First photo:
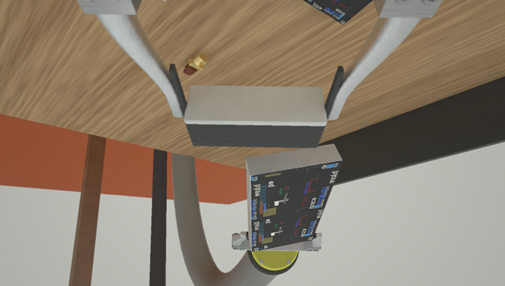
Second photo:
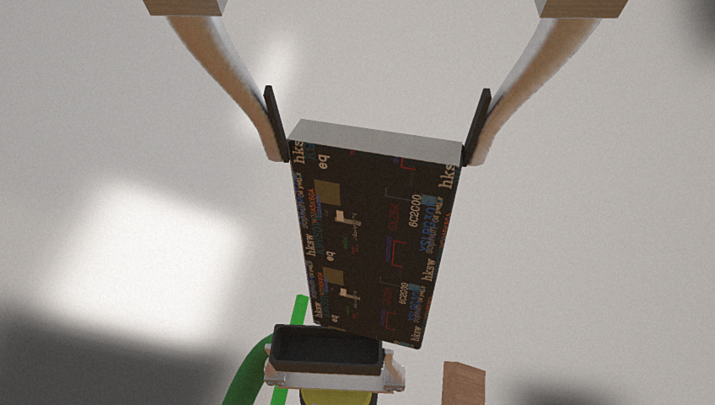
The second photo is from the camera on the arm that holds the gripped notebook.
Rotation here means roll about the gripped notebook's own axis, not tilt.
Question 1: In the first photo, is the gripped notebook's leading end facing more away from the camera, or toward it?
toward
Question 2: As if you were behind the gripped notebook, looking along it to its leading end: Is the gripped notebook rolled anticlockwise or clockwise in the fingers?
clockwise
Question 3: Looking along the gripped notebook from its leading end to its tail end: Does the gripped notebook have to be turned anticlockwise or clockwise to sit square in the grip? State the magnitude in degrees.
clockwise, 12.4 deg
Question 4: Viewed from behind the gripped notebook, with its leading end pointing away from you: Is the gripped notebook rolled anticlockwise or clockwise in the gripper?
clockwise
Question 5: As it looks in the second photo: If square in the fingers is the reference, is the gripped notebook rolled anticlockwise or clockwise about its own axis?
clockwise
